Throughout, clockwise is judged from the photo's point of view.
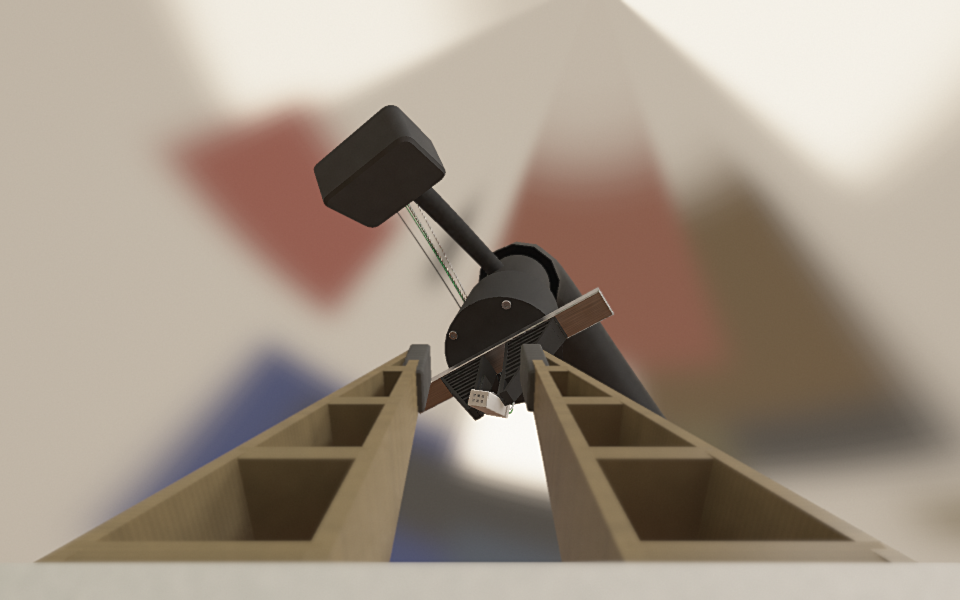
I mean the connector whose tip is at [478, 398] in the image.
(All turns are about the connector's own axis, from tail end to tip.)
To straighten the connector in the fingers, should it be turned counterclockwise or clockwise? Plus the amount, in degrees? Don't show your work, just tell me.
31 degrees counterclockwise
